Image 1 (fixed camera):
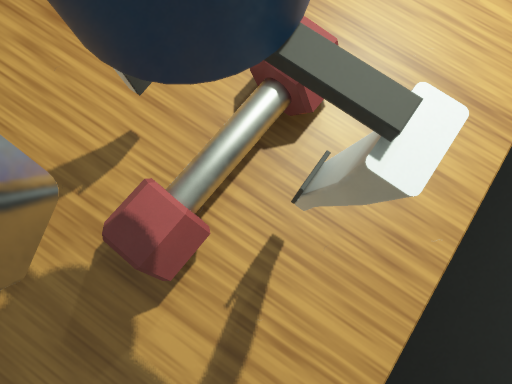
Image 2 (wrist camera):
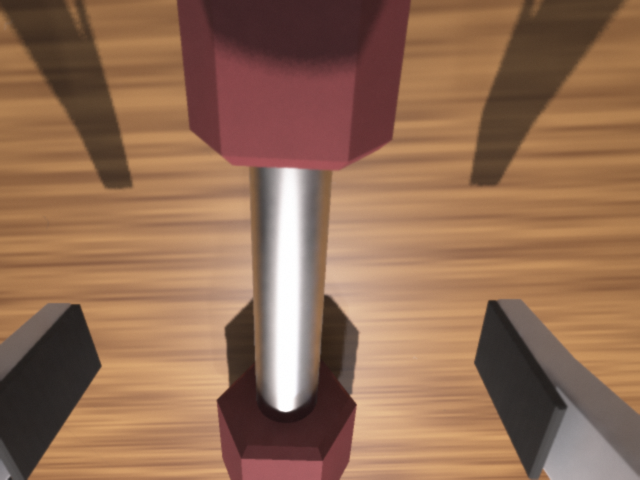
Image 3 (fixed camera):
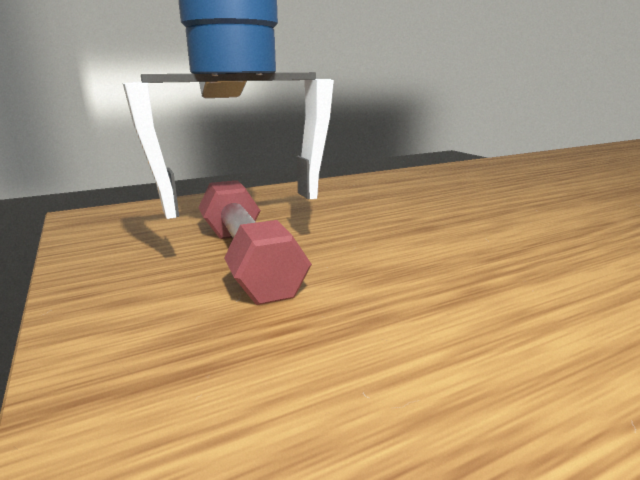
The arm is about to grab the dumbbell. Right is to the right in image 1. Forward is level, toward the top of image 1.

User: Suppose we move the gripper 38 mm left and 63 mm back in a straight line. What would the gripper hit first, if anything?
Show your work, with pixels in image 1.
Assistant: Path of the gripper's tip: (224, 132) to (153, 239)
Height above the table: 48 mm to 48 mm
Nothing is in the way.
Answer: Nothing
